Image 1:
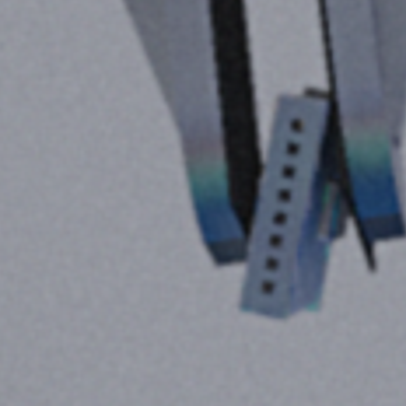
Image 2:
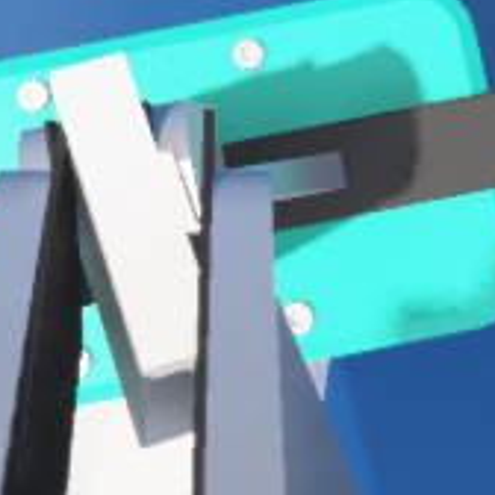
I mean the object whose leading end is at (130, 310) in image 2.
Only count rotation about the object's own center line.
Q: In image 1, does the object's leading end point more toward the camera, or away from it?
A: toward
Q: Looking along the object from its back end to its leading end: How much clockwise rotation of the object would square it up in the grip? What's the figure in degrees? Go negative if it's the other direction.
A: 20
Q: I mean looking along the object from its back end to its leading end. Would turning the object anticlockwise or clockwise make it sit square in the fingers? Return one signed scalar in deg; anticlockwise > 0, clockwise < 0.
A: -20
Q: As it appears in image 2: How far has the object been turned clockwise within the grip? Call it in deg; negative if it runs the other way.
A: -20
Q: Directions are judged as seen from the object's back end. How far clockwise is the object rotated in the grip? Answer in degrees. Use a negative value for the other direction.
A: -20
